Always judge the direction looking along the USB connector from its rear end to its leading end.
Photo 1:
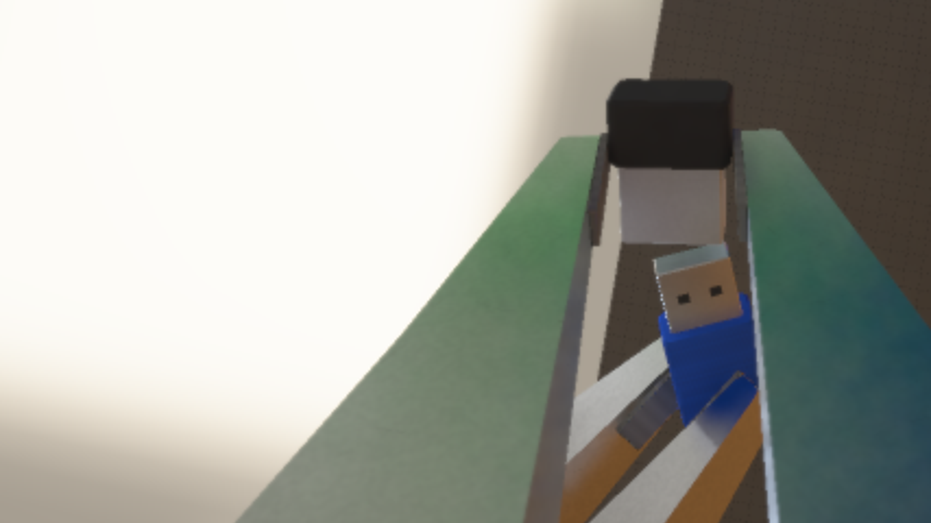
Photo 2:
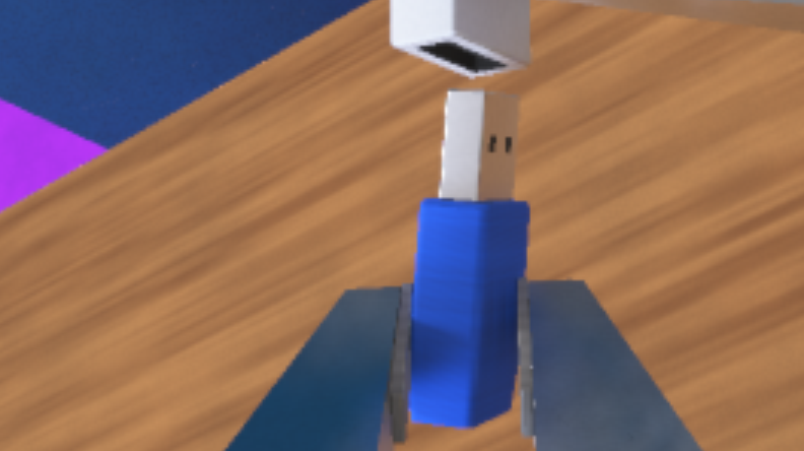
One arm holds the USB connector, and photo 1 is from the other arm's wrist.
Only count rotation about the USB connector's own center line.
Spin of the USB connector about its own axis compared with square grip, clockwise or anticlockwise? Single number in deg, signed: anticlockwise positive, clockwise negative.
19
